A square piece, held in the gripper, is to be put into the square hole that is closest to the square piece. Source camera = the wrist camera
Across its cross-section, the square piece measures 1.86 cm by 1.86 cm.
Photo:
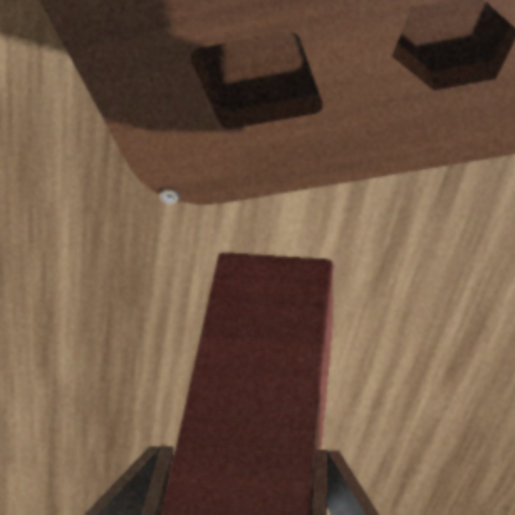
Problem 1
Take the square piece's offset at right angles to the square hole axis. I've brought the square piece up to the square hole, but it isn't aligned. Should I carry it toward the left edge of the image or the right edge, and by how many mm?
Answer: The left edge, 6 mm

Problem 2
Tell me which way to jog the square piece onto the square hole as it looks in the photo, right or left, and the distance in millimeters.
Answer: Left, 6 millimeters

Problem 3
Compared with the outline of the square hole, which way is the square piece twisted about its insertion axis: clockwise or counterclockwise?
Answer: It's twisted clockwise.

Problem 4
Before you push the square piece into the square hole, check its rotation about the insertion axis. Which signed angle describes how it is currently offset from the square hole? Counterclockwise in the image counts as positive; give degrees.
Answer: -15°

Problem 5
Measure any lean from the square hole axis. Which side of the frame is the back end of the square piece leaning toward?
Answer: Left

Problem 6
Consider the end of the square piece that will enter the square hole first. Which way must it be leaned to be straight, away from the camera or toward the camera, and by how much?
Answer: Toward the camera, 5°

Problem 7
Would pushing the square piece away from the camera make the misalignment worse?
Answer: Yes
